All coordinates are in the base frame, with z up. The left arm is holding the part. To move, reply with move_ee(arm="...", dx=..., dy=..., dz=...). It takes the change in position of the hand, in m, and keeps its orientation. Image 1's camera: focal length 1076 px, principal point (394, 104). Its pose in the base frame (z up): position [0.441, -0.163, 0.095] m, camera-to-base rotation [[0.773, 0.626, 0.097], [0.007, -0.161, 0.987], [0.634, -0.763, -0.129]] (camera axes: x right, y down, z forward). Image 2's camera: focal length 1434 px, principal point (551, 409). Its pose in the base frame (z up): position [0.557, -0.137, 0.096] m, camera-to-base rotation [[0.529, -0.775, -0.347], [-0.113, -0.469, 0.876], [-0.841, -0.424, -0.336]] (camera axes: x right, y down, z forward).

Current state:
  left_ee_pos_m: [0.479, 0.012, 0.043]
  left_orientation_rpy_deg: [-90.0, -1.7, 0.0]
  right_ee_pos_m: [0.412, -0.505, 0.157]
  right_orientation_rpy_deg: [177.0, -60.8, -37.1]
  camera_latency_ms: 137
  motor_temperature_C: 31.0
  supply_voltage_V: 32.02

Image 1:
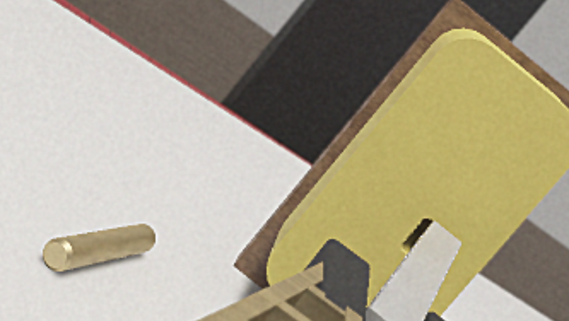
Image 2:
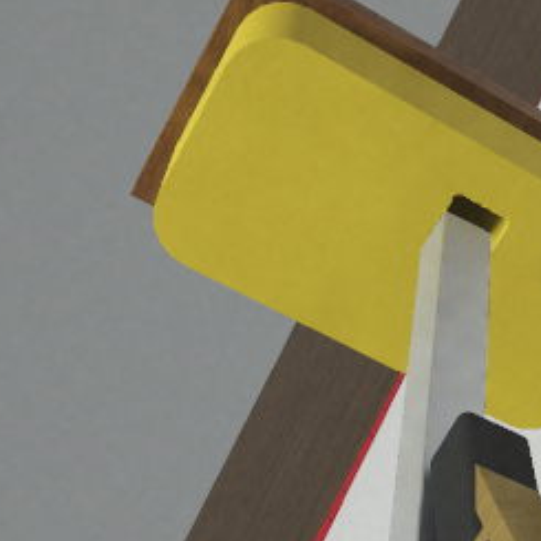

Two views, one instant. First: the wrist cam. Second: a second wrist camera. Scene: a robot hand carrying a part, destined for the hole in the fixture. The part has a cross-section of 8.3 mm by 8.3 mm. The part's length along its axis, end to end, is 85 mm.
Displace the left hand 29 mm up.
move_ee(arm="left", dx=0.000, dy=0.000, dz=0.029)

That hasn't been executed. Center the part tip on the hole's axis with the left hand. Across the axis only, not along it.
move_ee(arm="left", dx=0.000, dy=0.000, dz=-0.003)
